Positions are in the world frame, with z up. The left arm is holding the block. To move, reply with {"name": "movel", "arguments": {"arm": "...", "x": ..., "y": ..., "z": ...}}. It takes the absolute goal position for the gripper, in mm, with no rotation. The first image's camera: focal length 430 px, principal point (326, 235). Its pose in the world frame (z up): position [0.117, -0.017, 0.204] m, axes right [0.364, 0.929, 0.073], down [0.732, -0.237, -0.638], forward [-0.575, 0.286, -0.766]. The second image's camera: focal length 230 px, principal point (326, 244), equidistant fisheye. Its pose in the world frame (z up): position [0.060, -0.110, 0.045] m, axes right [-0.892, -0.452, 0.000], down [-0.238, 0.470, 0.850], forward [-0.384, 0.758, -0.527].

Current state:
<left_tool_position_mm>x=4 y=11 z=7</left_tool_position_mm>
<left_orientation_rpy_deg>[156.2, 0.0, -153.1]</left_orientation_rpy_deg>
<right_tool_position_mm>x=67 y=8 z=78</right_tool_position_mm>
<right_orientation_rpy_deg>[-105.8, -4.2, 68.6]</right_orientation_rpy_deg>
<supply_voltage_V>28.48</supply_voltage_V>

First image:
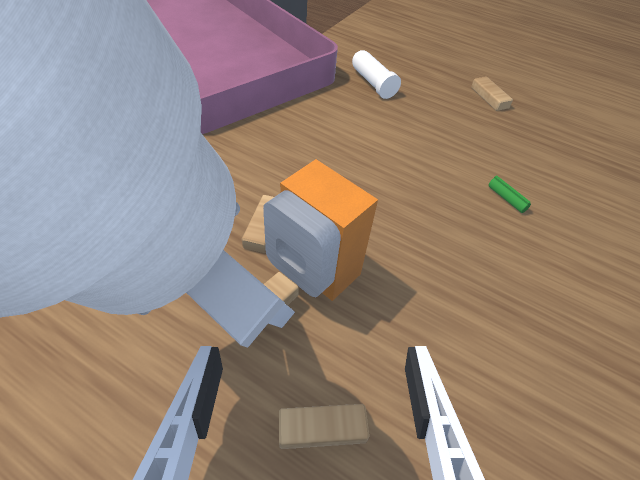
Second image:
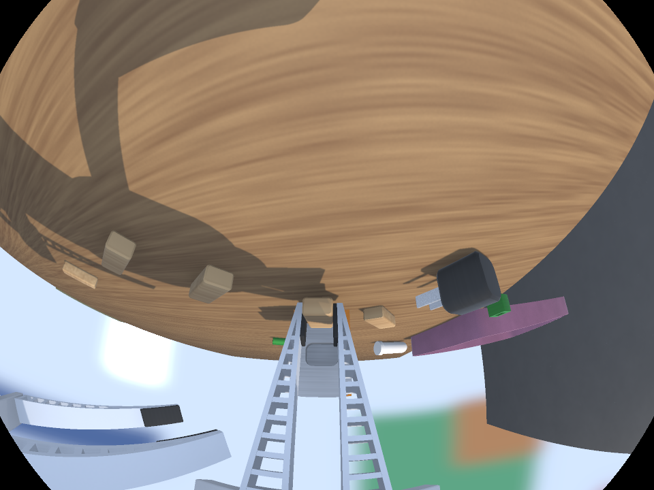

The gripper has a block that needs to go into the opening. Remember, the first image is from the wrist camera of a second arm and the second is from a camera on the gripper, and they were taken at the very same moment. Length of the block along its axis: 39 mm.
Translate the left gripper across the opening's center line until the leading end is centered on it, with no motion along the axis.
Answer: {"name": "movel", "arguments": {"arm": "left", "x": 4, "y": 11, "z": 29}}
